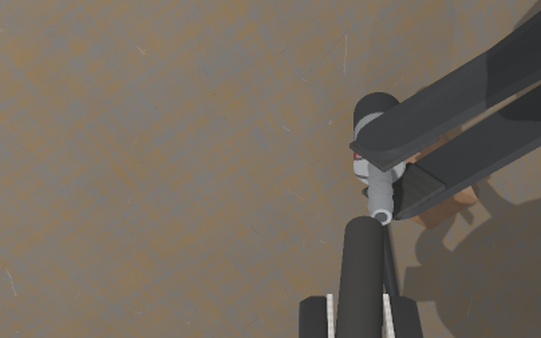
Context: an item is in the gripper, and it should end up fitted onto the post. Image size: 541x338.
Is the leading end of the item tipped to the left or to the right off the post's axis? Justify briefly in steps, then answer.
Leading end at (364, 231)
30 mm back along its center line: (359, 324)
If it were straight, that would be at (365, 328)
The difference has a component of 5.7 px to the left
At about 5.01 px/mm, that's 5.7 / 5.01 = 1.1 mm
Its tail end leans asin(1.1 / 30) = 2° that way, so its leading end points to the right
So: Right
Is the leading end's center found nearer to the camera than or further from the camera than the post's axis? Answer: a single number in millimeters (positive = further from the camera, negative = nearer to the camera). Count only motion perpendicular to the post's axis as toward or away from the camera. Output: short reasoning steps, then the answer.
Leading end at (364, 231), post at (381, 217)
Gap along the axis ≈ 4.4 mm
Pushed straight on, it lands at (364, 219)
Its miss has a component of 1.1 px further from the camera
Scale that way ≈ 3.26 px/mm
Offset = 1.1 / 3.26 = 0.3 mm
So: 0.3
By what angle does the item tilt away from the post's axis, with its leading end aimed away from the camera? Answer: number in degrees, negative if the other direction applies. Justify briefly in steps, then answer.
If it were straight, the item would be seen about 41° from end-on
It's seen about 39° from end-on
Its tail end leans 41 - 39 = 2° nearer to the camera, so its leading end points further from the camera
So: 2
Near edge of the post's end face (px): (381, 209)
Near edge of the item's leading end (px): (364, 215)
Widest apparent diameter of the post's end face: 21 px
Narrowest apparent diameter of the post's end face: 16 px
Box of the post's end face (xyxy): [370, 209, 391, 225]
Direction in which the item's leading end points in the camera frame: [0.10, -0.71, 0.69]
